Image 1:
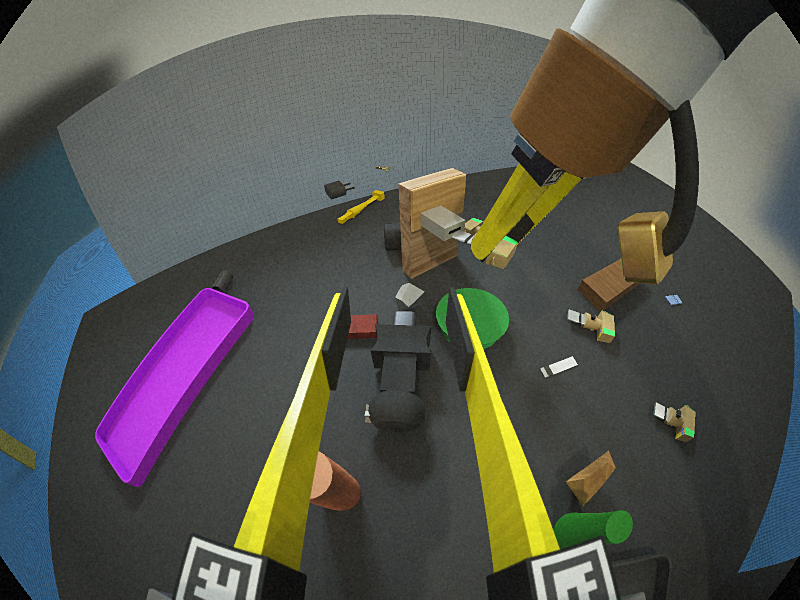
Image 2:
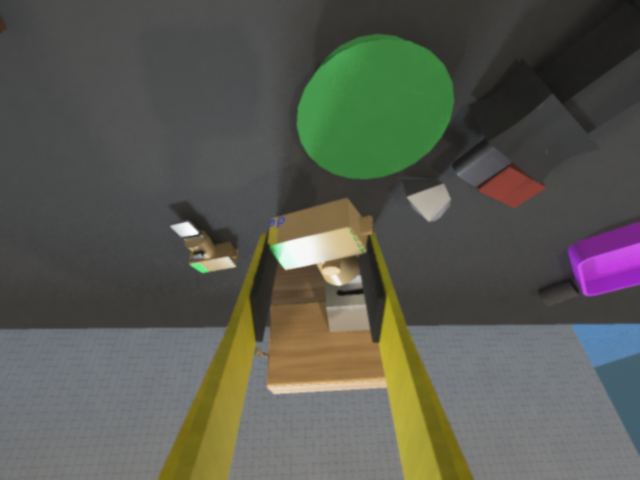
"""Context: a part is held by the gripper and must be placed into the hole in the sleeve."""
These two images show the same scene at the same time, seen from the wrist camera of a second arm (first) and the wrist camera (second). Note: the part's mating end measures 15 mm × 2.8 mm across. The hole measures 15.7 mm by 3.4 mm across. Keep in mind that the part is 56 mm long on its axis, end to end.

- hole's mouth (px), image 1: (454, 230)
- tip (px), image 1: (455, 233)
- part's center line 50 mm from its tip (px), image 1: (504, 252)
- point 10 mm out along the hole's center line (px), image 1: (462, 235)
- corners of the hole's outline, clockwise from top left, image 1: (448, 231), (460, 226), (460, 229), (448, 234)
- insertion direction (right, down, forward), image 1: [-0.57, -0.58, 0.58]
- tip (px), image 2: (355, 286)
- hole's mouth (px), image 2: (352, 292)
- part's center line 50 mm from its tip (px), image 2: (313, 231)
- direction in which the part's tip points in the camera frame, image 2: [0.39, 0.51, 0.77]
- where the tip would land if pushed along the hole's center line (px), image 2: (355, 288)
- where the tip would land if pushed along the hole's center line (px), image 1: (453, 232)
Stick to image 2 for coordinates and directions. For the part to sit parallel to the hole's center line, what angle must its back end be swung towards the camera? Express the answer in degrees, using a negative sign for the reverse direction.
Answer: -3
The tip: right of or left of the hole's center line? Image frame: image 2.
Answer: right
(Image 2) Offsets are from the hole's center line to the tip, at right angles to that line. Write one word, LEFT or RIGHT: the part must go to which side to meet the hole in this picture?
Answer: LEFT
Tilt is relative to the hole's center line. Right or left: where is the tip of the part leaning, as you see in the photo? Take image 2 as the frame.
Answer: right
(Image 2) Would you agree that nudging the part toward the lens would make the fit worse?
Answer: No
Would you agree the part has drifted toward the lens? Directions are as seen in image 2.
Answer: No
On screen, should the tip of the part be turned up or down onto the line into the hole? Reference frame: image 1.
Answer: up
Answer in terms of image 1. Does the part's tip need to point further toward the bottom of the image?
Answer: No
